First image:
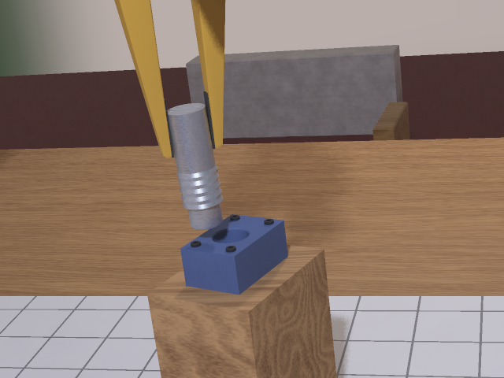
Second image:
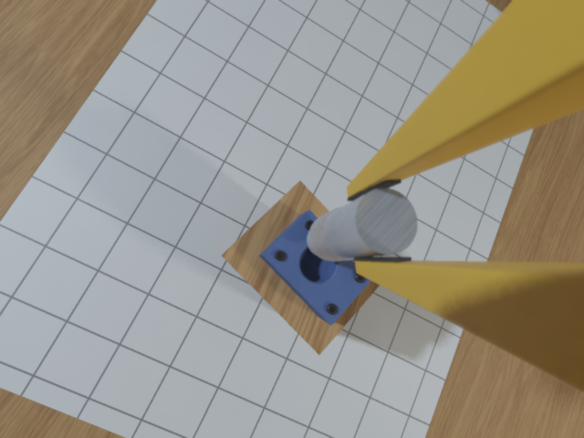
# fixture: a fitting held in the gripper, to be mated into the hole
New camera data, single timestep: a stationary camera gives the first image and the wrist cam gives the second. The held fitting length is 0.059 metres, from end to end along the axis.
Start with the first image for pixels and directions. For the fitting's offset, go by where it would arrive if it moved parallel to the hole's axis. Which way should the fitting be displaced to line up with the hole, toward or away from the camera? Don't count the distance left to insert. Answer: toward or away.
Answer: away
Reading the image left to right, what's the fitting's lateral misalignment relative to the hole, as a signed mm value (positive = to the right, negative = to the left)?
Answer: -10.6 mm
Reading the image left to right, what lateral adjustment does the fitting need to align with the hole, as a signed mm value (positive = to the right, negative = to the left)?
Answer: +10.6 mm
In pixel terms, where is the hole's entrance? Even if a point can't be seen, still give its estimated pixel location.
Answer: (230, 235)
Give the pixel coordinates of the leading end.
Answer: (207, 223)
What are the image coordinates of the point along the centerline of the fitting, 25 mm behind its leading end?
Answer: (198, 175)
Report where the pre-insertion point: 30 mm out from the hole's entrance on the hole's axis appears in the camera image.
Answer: (222, 178)
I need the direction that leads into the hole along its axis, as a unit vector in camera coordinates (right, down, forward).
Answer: [0.11, 0.94, 0.34]
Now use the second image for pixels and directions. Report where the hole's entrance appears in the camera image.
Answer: (318, 263)
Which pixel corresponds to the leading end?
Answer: (323, 240)
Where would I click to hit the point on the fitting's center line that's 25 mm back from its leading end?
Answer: (343, 234)
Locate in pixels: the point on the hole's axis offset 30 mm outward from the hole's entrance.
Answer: (341, 265)
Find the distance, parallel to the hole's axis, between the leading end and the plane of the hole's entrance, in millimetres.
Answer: 8.4 mm
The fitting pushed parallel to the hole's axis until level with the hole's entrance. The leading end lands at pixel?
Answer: (318, 240)
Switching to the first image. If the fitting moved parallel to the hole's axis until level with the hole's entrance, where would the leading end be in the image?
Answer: (209, 239)
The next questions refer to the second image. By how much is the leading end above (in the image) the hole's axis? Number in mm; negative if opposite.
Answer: 10.7
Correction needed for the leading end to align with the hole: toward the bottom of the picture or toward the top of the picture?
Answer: Down
